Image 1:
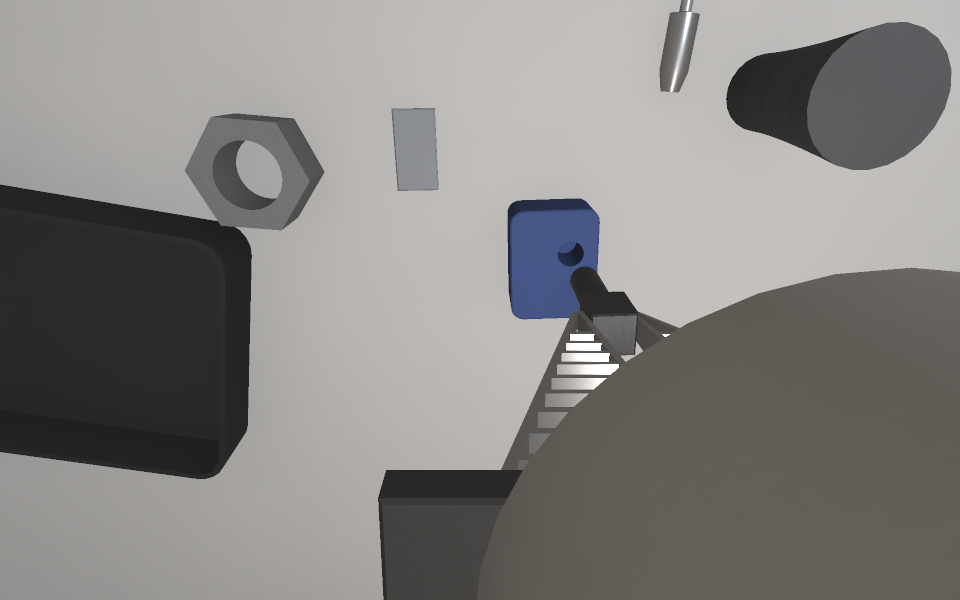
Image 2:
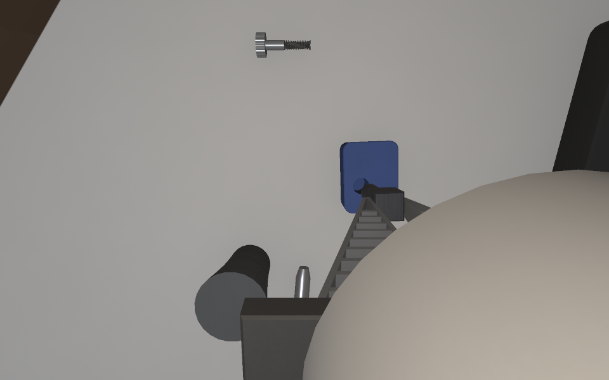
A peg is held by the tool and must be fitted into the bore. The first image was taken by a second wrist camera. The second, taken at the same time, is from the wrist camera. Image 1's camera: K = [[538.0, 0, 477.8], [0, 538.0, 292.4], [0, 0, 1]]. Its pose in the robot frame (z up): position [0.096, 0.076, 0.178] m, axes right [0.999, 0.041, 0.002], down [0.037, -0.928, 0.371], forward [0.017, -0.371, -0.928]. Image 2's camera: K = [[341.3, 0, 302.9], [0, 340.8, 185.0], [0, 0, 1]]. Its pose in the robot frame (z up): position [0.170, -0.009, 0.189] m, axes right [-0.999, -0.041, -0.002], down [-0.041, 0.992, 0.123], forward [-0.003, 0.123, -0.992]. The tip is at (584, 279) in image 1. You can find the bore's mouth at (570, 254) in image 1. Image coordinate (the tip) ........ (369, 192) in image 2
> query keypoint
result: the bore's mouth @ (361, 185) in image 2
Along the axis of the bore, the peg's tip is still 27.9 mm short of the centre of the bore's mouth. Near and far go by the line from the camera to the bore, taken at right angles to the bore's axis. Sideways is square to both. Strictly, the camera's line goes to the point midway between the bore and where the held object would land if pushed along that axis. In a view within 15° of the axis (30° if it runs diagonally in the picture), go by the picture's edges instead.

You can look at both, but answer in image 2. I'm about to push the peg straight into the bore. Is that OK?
Yes. It's lined up and straight, so push it straight in.
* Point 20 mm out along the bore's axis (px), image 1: (580, 271)
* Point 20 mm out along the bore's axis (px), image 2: (367, 190)
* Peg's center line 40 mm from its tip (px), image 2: (388, 206)
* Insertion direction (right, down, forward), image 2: [0.00, -0.12, 0.99]
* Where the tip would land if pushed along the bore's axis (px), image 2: (361, 185)
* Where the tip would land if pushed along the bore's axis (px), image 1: (570, 254)
